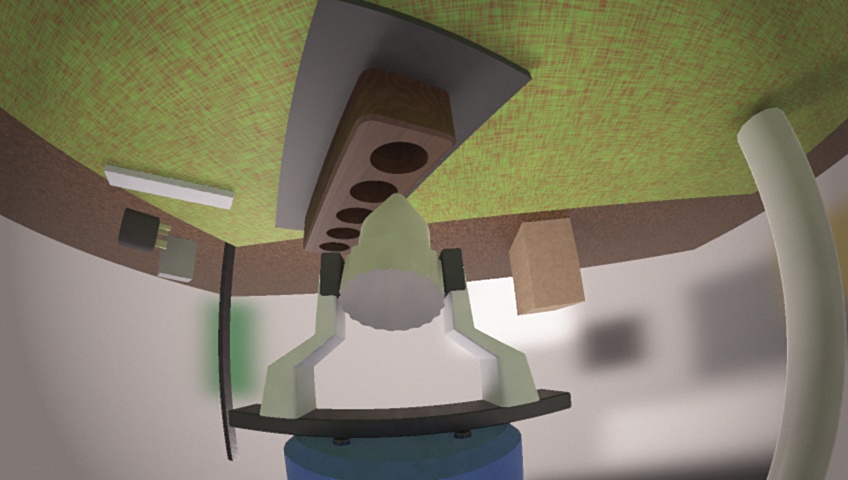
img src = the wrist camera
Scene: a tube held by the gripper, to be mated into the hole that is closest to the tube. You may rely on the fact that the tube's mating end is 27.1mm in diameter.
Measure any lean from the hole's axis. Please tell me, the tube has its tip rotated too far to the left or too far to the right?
Too far to the right.
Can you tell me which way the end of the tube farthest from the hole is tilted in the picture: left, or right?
Left
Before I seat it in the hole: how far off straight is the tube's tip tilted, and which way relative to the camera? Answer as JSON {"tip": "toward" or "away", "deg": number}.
{"tip": "away", "deg": 29}
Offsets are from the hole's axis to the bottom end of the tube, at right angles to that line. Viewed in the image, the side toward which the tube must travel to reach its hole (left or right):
Right
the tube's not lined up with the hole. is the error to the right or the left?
to the left
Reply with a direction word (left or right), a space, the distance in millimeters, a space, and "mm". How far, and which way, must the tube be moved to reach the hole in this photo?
right 1 mm
